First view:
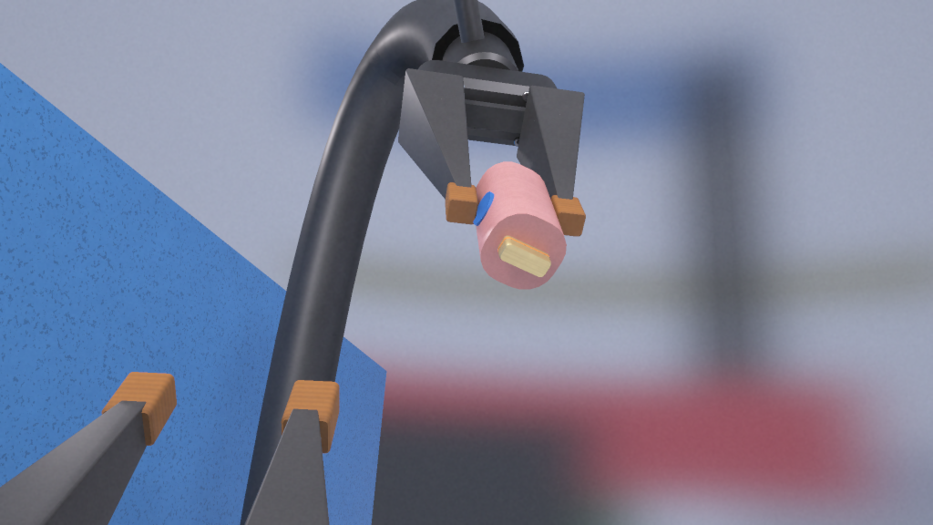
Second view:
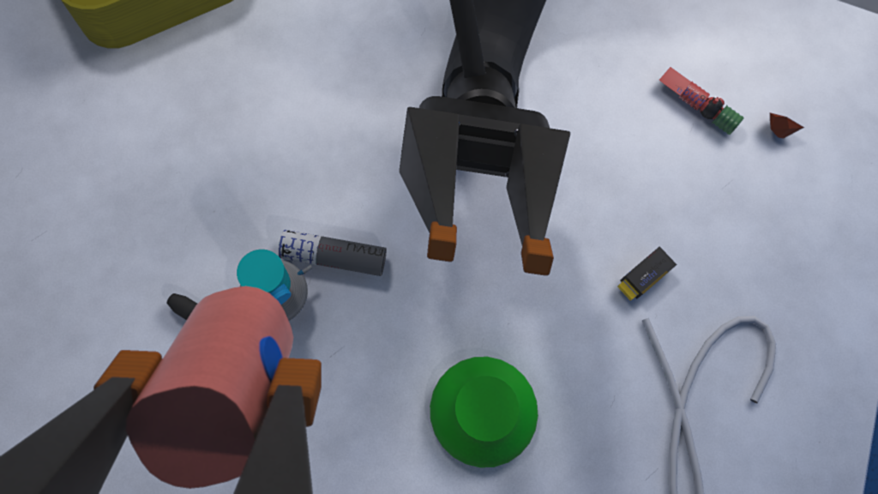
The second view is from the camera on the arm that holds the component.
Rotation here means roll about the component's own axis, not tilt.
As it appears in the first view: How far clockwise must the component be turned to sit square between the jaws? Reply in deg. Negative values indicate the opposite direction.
-20

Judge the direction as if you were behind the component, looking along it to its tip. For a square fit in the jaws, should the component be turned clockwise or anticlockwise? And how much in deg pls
clockwise, 20 degrees

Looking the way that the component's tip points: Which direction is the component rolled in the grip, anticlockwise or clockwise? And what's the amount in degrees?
anticlockwise, 20 degrees

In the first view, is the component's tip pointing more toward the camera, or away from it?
toward
